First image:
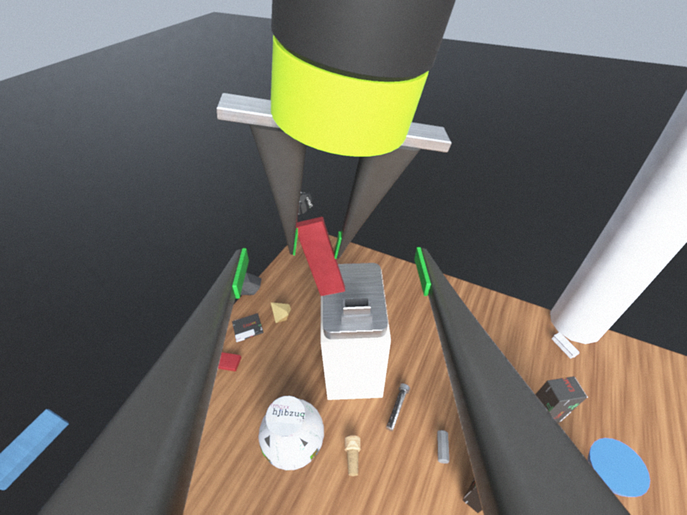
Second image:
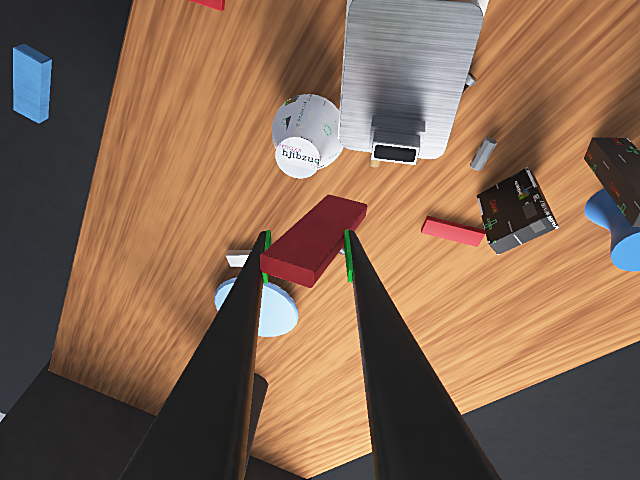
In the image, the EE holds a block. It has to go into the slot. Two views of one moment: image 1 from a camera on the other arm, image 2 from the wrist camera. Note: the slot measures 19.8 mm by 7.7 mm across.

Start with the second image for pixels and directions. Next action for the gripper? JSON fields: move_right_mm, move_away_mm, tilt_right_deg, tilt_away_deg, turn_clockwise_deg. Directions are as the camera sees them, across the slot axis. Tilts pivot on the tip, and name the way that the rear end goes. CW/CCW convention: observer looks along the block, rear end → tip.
{"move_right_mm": 18.8, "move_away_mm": -9.4, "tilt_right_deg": 13, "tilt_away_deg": 17, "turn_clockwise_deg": 0}
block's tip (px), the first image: x=332, y=291
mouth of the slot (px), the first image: x=356, y=302
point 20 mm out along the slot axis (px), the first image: x=356, y=288
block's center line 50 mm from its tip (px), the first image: x=313, y=234
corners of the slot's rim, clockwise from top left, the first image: x=344, y=299, x=368, y=298, x=368, y=306, x=344, y=307
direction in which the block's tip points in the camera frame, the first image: [0.25, 0.80, 0.54]
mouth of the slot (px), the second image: x=394, y=153
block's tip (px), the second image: x=346, y=206
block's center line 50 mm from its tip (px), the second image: x=299, y=256
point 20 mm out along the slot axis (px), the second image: x=393, y=177
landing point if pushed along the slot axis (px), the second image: x=354, y=165
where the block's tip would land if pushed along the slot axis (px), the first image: x=334, y=313
